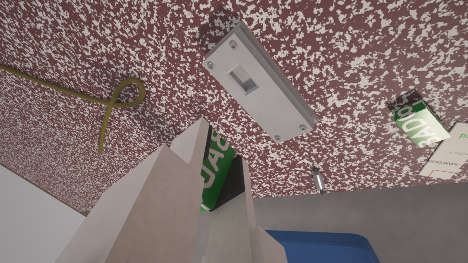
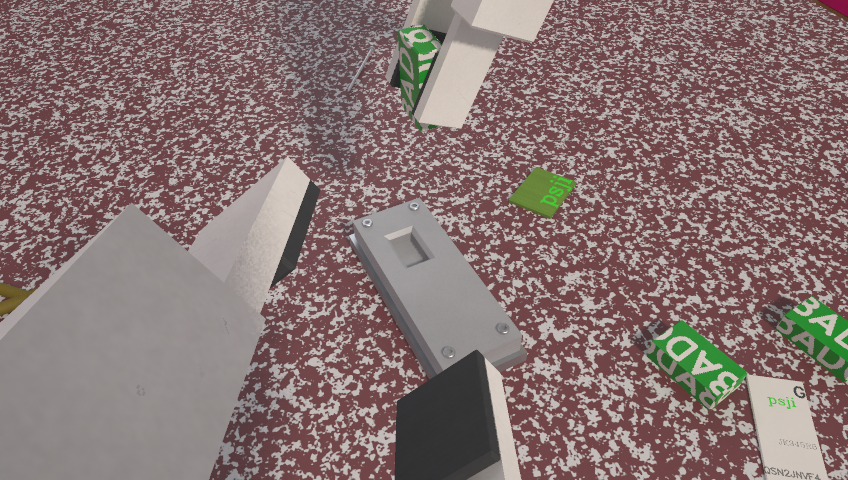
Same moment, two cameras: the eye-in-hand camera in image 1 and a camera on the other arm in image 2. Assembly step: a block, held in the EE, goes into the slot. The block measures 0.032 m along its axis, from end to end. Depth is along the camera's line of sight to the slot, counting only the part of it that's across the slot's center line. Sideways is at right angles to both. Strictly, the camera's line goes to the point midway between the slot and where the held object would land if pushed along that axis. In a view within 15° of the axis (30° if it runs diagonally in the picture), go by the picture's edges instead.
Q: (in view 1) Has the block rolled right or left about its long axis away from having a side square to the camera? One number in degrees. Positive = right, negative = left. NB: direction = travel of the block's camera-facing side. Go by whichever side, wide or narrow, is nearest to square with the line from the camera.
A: 28.0

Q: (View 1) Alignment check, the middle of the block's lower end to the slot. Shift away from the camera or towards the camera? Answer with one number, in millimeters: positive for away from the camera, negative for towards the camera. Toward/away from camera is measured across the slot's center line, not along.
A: 7.9

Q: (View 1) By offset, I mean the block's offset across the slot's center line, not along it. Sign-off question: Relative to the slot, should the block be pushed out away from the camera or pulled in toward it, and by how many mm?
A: Out away from the camera, 7.9 mm

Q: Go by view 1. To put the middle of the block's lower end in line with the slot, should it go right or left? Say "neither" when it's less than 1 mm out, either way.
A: Left

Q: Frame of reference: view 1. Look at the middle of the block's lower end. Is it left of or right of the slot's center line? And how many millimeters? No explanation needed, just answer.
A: Right, 4.0 mm

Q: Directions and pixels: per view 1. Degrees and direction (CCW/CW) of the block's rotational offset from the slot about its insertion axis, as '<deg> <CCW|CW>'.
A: 3.0 CW

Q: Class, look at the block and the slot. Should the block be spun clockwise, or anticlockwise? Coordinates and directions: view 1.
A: anticlockwise

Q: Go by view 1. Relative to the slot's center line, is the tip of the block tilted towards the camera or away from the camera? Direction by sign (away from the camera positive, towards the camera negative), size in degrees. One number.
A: -0.2
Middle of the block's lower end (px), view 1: [216, 141]
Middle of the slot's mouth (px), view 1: [242, 80]
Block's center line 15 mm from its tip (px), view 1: [205, 165]
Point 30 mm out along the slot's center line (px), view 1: [228, 104]
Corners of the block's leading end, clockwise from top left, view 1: [199, 132], [211, 126], [234, 150], [222, 154]
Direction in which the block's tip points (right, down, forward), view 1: [0.29, -0.68, 0.67]
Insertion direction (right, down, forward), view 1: [0.31, -0.67, 0.68]
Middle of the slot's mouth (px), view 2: [409, 246]
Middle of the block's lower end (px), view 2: [423, 116]
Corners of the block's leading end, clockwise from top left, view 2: [403, 107], [425, 101], [443, 125], [421, 132]
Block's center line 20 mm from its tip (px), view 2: [422, 69]
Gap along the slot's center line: 67.7 mm
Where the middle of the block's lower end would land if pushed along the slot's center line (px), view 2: [427, 240]
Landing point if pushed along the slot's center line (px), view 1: [251, 75]

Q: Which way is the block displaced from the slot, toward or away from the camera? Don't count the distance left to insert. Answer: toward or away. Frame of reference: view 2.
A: away

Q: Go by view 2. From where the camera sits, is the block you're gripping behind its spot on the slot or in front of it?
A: Behind
